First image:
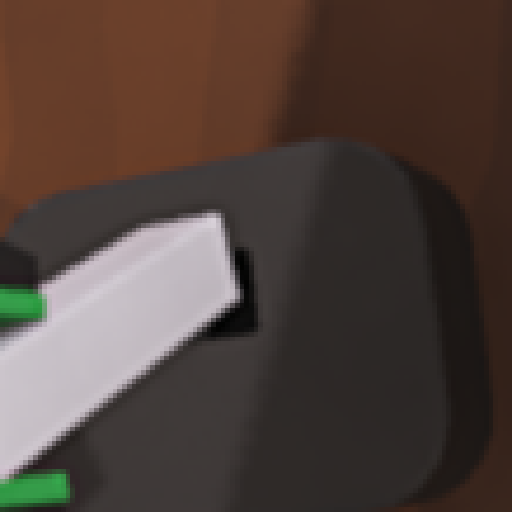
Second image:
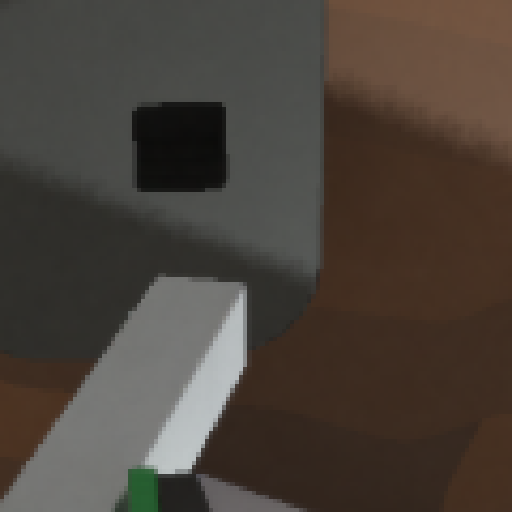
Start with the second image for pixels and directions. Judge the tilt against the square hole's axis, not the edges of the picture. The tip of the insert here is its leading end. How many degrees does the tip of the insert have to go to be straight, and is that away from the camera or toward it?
3°, toward the camera
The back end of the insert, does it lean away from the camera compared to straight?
No
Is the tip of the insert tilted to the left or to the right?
The tip is tilted to the right.
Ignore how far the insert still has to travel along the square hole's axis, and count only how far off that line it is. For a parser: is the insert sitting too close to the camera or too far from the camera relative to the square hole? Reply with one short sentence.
It is too far from the camera.
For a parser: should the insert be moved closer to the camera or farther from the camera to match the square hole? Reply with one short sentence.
It should be moved closer to the camera.
